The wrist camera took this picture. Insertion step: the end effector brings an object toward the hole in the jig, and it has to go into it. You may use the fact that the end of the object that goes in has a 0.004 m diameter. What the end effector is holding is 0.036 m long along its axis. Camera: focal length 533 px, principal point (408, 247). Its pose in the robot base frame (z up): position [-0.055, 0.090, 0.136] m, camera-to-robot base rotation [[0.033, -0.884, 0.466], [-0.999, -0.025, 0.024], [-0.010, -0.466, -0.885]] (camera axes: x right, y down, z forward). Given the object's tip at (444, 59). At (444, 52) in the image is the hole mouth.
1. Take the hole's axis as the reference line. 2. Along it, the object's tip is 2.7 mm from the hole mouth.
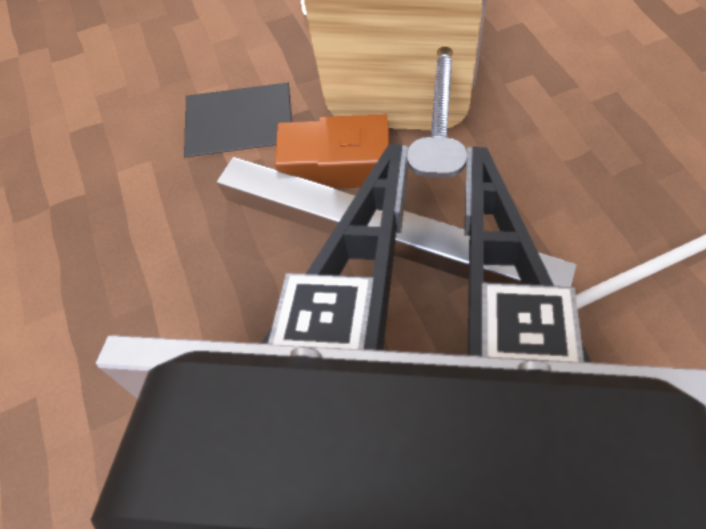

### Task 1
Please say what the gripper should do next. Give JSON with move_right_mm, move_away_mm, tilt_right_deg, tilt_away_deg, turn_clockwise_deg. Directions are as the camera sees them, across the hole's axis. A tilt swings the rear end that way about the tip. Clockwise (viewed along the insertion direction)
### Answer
{"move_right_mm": 0.0, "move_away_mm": 0.1, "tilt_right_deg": 1, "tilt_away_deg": -2, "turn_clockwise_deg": 0}
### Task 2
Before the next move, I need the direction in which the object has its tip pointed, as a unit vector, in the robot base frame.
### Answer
[1.00, -0.06, 0.03]
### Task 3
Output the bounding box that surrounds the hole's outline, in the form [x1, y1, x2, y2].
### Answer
[436, 46, 453, 59]
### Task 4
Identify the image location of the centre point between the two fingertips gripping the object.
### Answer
(437, 157)
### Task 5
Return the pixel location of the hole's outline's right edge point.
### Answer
(453, 53)
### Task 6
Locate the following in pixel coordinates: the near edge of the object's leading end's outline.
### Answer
(444, 54)
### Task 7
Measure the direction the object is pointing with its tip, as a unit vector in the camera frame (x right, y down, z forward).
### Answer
[0.09, -0.90, 0.44]
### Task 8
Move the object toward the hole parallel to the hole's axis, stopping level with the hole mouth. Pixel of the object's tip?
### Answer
(445, 52)
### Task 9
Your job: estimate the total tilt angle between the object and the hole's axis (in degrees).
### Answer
2
